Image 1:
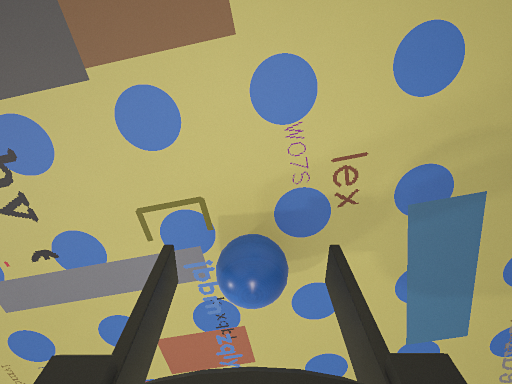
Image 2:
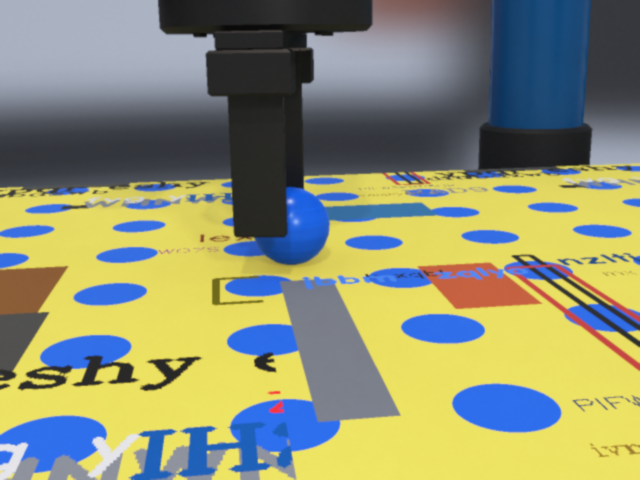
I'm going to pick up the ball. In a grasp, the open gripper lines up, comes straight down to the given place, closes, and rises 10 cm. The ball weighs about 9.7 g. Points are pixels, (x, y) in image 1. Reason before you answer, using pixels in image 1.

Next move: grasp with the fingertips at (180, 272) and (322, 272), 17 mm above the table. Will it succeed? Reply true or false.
Way in: clear.
The fingers overlap it by 15 mm from their tips.
Width at the pads: 30 mm
Once gripped, the pads press on it about 10° from head-on.
Weight: about 9.7 g
Center of mass: (252, 270), 0 mm horizontally from the middle of where it's gripped
The pads can hold that.
Answer: true
